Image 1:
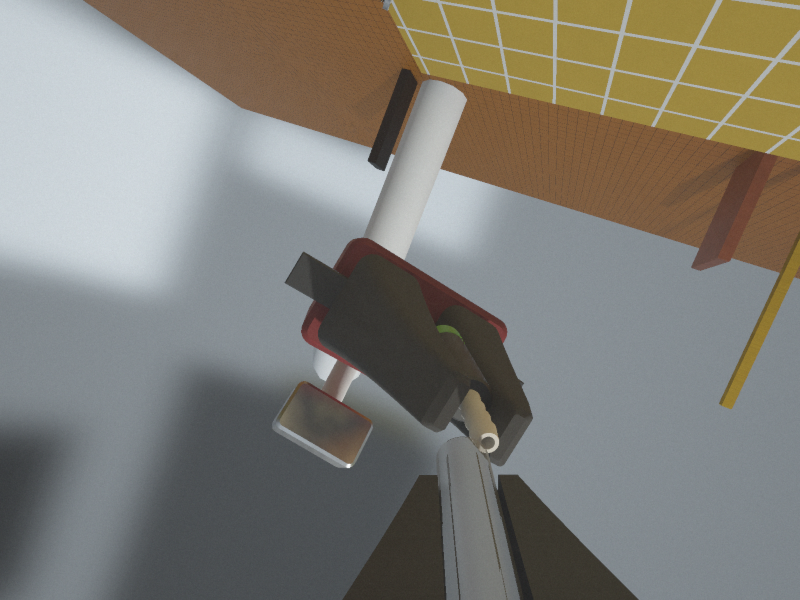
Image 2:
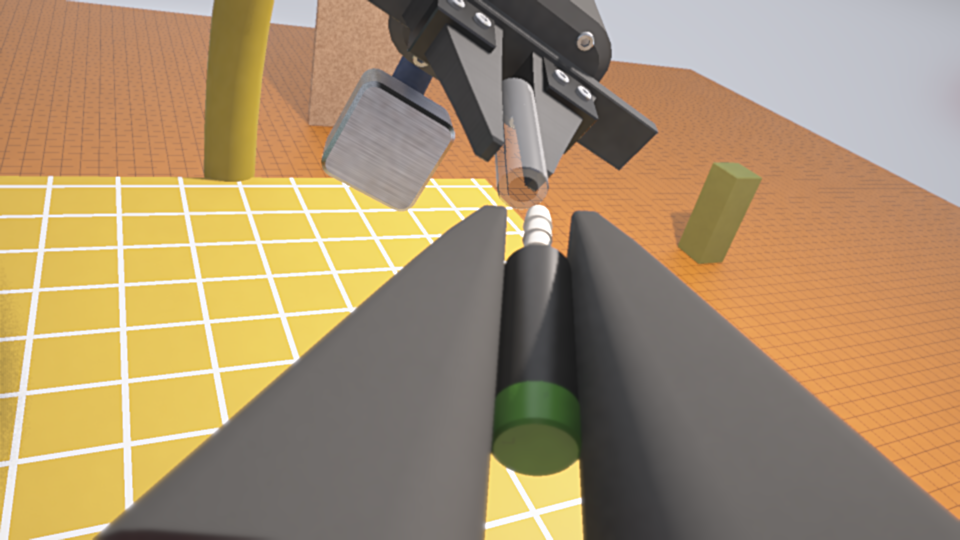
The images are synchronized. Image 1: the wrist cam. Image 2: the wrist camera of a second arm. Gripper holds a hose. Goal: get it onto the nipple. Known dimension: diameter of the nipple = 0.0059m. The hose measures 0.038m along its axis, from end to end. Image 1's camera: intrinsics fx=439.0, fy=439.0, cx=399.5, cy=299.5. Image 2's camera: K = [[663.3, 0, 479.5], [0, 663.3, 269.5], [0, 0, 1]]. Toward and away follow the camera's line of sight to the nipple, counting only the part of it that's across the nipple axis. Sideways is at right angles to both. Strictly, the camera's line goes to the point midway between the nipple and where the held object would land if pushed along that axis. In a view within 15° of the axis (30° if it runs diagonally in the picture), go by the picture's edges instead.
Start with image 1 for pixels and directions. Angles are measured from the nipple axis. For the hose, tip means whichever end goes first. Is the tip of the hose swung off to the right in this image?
Yes.

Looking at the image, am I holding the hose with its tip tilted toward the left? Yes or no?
No

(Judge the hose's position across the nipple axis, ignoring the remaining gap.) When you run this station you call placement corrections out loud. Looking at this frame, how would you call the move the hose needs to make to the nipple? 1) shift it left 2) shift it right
2

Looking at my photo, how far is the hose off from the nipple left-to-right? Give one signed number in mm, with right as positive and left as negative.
-5.9 mm
